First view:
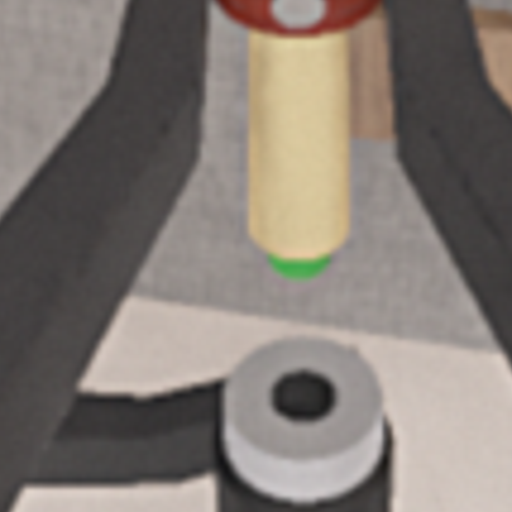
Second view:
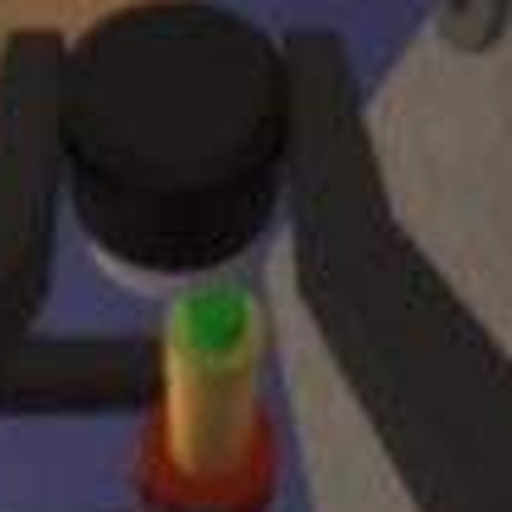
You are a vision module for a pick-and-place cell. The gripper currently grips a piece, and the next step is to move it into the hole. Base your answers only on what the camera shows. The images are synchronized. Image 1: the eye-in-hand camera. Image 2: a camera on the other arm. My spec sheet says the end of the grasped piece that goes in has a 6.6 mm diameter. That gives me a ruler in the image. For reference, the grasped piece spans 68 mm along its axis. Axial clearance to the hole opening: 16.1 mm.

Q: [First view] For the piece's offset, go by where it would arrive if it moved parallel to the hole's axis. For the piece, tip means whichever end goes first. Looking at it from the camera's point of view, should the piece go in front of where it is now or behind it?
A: front
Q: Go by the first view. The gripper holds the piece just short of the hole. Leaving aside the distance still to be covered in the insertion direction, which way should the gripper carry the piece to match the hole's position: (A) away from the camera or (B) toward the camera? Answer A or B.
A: B
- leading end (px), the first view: (299, 258)
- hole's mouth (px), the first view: (303, 396)
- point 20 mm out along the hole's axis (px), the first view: (303, 260)
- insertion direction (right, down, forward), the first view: [0.01, 0.86, 0.52]
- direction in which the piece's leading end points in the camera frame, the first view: [0.01, 0.86, 0.52]
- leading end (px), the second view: (215, 302)
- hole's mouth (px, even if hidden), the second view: (173, 221)
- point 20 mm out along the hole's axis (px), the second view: (173, 318)
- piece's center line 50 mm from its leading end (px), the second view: (208, 492)
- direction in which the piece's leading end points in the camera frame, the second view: [0.00, -0.63, -0.77]
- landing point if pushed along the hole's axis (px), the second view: (218, 222)
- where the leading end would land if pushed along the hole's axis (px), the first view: (300, 365)
